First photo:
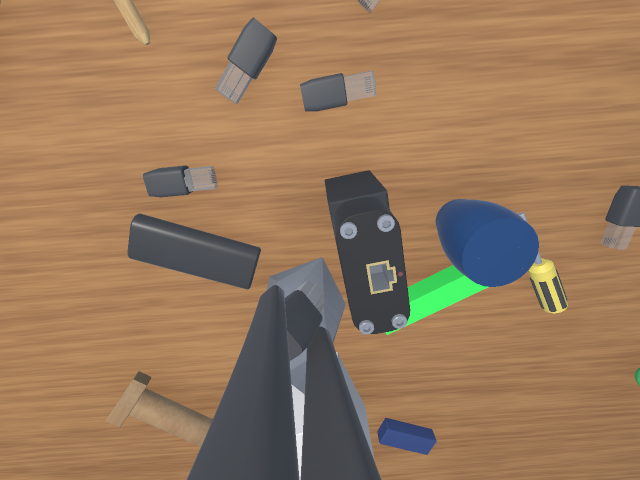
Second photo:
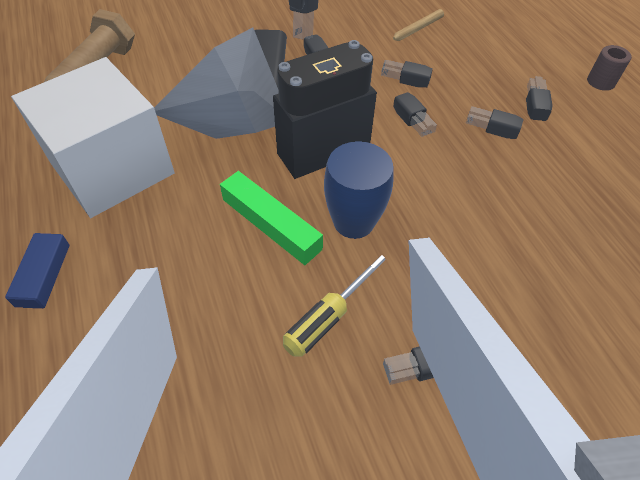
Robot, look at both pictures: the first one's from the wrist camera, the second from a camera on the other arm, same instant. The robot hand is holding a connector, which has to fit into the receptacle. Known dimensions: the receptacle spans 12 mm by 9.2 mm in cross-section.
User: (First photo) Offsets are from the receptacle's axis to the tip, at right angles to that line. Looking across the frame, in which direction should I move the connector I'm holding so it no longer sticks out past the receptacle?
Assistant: To the right.
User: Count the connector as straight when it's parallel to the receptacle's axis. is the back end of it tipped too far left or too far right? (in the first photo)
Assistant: left
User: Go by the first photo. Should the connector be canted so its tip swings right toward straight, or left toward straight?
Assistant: Left
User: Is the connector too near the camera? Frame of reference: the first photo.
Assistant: No
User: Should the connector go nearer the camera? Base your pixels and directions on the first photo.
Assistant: Yes
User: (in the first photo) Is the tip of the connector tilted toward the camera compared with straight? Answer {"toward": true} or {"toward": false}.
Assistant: {"toward": false}
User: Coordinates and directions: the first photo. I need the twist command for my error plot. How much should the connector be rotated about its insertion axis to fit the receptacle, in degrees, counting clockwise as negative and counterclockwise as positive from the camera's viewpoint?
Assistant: -30°
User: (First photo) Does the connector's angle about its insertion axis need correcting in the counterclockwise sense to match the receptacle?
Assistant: No.
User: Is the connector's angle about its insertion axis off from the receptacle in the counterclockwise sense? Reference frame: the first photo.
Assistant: Yes.
